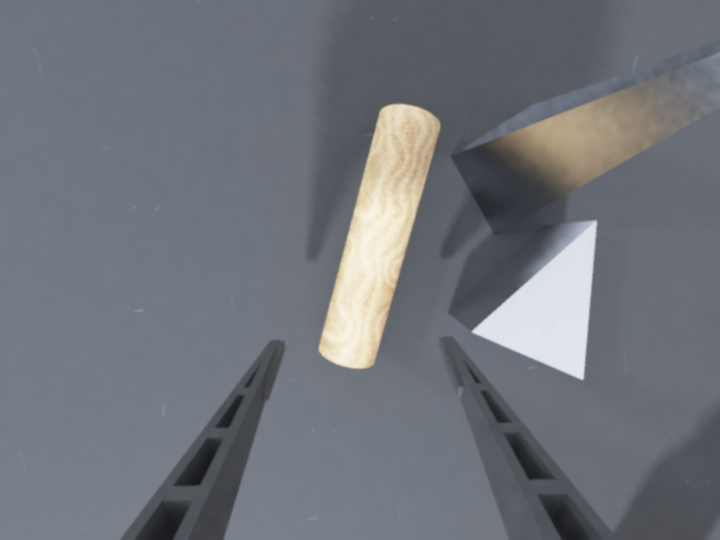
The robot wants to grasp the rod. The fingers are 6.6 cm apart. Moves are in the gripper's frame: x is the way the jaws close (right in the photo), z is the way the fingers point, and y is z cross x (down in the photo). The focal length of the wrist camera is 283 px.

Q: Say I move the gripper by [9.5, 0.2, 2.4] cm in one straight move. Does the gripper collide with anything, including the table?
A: Yes.
